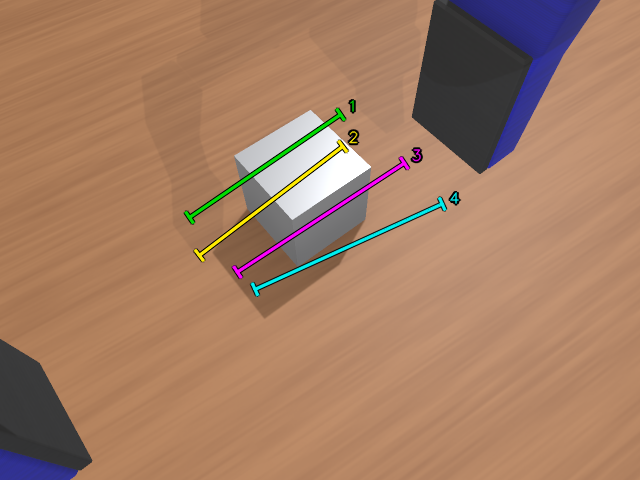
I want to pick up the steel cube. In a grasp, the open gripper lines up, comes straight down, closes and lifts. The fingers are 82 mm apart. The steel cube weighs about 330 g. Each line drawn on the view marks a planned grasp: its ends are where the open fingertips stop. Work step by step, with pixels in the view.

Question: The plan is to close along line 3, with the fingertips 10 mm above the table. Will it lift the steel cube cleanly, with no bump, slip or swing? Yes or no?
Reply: Open fingertips: (237, 272) and (404, 163)
Way in: clear.
The fingers overlap it by 25 mm from their tips.
Width at the pads: 34 mm
Once gripped, the pads press on it head-on.
Weight: about 330 g
Center of mass: (304, 189), 12 mm horizontally from the middle of where it's gripped
The pads can hold that.
Answer: Yes
